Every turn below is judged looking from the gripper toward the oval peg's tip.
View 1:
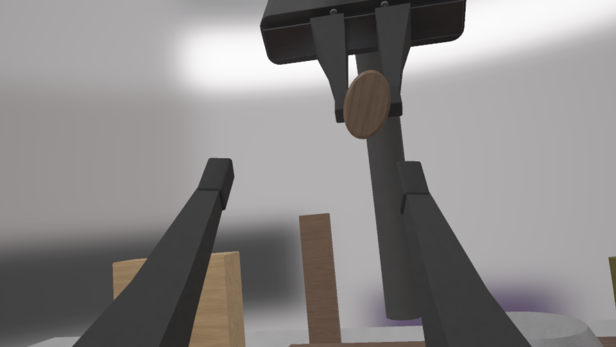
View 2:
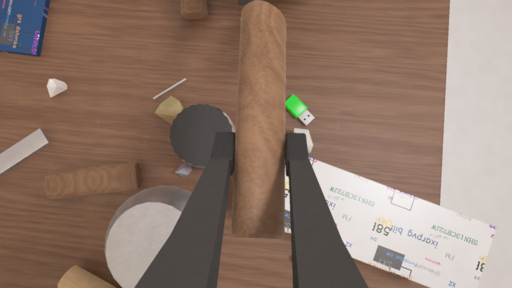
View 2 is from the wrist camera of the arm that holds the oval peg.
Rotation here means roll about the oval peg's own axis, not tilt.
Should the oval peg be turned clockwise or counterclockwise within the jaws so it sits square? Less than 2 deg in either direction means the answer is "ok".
Clockwise

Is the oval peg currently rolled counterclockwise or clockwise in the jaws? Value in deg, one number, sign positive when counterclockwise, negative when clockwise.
17

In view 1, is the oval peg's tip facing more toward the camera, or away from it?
Toward
